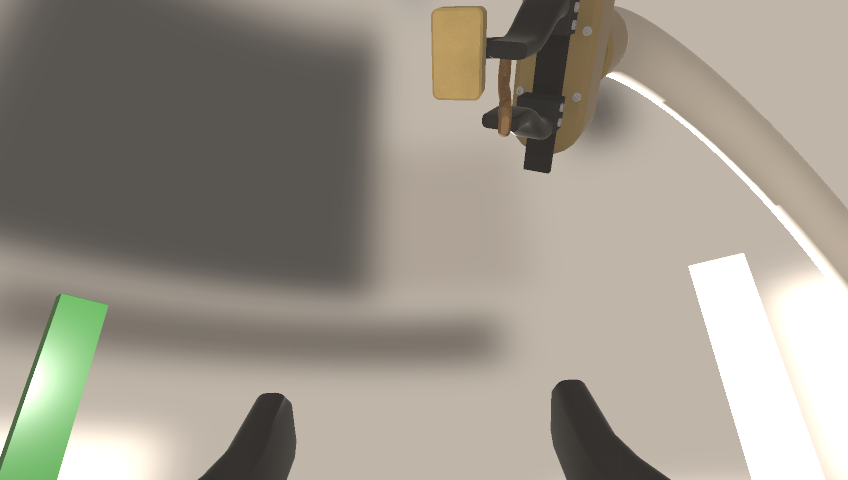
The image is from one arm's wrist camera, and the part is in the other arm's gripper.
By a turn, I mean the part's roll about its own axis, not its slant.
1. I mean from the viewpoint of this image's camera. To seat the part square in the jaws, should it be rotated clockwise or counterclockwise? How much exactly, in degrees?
0.0°

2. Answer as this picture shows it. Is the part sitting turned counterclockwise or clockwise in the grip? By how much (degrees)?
0.0°
